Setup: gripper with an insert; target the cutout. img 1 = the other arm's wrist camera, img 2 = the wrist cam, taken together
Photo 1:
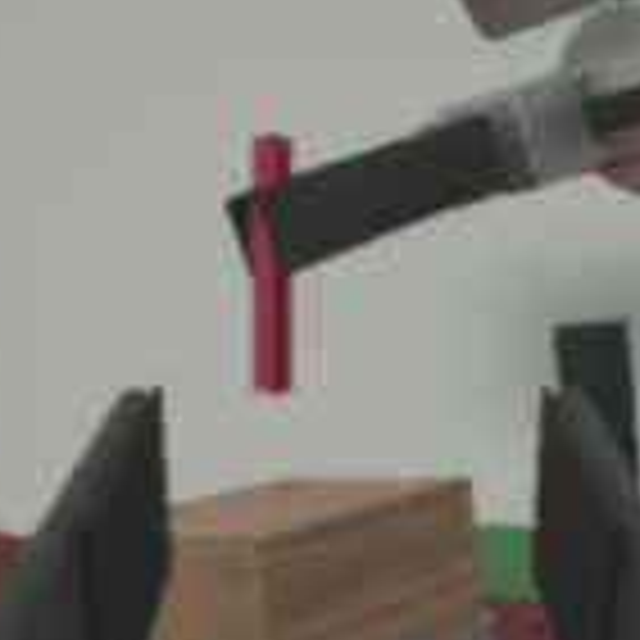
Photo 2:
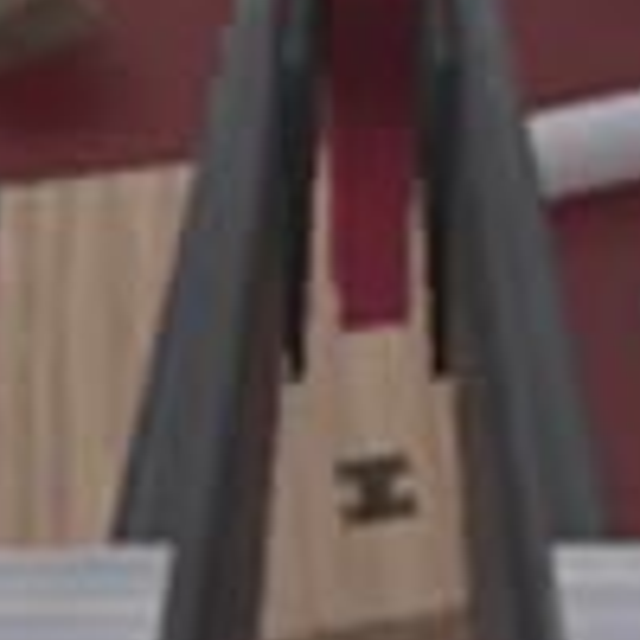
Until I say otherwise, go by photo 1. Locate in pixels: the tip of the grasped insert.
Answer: (271, 393)
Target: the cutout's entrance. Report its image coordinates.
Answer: (296, 487)
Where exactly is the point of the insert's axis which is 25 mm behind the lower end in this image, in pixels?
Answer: (271, 292)
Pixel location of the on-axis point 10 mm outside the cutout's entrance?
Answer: (292, 447)
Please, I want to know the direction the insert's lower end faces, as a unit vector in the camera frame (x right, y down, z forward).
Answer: [0.01, 1.00, -0.07]
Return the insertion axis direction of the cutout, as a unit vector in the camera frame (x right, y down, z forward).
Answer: [0.11, 0.99, 0.04]
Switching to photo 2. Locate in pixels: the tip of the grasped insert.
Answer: (368, 299)
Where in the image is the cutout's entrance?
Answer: (376, 488)
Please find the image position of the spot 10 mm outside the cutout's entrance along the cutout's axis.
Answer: (373, 427)
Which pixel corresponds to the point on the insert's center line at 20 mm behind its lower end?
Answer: (368, 175)
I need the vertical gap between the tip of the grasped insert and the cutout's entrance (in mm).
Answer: 24.3
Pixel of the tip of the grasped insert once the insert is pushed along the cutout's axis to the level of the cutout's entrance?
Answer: (374, 454)
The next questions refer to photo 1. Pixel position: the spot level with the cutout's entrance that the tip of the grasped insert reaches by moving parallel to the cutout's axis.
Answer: (283, 490)
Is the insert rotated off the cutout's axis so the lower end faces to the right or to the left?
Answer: Left
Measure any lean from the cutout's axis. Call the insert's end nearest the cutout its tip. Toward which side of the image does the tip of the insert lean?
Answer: Left
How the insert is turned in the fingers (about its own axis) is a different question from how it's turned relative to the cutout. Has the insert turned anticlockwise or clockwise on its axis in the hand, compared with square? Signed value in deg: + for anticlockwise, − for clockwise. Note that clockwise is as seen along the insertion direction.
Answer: 10.4
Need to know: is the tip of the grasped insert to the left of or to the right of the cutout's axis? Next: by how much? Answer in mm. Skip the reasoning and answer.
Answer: 3.5 mm left
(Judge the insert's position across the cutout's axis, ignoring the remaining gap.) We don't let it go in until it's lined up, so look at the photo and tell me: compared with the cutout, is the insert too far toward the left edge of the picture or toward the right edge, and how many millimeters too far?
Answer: Toward the left edge, 3.5 mm
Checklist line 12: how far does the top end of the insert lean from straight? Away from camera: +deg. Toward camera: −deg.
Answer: 6.4°
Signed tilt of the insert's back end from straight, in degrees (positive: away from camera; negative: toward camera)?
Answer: +6.4°
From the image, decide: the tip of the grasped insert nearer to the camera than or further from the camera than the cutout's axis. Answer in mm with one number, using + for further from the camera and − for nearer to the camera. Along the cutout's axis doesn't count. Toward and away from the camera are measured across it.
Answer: -2.7
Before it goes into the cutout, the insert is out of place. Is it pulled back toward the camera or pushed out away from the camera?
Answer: Pulled back
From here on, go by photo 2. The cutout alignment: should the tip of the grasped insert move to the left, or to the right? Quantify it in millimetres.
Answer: 0.0 mm
